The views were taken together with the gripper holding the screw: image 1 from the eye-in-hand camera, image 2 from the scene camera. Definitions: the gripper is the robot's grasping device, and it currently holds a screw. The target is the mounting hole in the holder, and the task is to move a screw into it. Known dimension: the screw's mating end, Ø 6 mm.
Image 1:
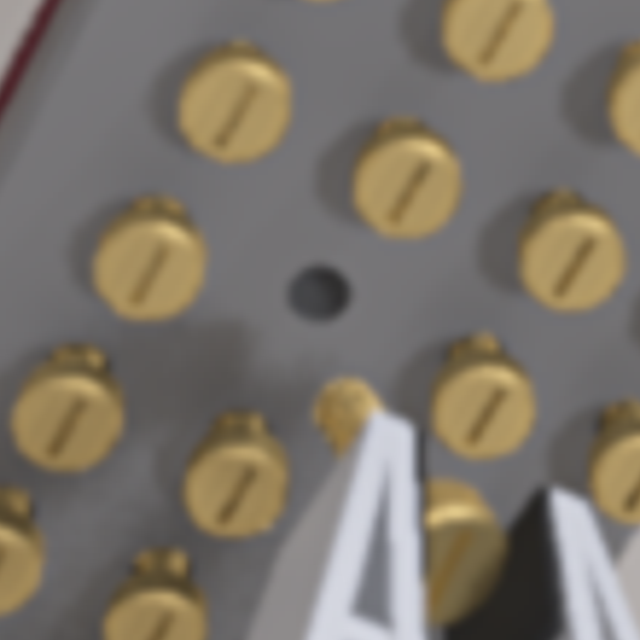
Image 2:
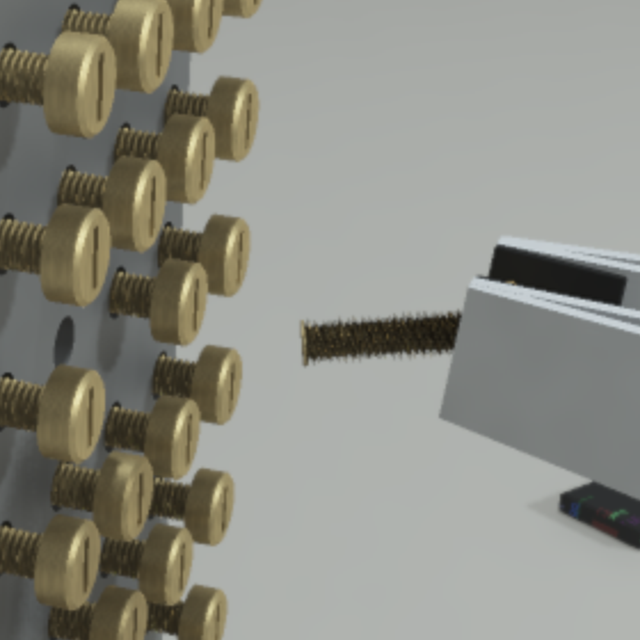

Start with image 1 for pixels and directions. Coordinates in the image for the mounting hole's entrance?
(319, 294)

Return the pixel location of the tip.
(342, 405)

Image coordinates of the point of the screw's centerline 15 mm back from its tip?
(397, 493)

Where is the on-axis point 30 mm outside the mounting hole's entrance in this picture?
(323, 448)

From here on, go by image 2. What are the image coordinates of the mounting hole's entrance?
(64, 344)

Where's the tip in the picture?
(301, 343)

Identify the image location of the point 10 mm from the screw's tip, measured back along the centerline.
(383, 337)

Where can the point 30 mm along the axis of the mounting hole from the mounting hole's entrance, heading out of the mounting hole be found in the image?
(288, 382)

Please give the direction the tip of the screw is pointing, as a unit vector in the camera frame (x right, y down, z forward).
[-0.99, 0.06, 0.10]

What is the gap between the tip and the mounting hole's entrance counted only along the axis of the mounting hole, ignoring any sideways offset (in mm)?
31.6

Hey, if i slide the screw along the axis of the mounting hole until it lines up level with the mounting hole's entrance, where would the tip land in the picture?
(62, 303)

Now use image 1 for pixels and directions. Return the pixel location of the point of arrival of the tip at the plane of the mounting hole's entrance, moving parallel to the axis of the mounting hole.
(335, 248)

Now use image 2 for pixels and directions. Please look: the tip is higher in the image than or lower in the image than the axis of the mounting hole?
higher

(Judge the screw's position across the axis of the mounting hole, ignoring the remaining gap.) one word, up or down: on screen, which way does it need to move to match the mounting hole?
down

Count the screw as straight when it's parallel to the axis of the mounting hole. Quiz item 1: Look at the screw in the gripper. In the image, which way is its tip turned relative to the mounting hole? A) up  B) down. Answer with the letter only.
B

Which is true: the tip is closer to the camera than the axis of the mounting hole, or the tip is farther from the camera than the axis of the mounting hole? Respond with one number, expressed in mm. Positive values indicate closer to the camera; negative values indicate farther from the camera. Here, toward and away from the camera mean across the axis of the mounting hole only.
3.3

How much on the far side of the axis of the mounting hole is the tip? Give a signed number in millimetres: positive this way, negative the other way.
-3.3

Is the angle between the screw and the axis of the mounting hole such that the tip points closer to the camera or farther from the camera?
closer

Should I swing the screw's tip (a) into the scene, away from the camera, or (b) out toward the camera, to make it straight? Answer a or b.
a

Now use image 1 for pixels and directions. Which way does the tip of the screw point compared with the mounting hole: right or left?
Left

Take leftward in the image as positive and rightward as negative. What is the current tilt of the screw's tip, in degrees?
18°
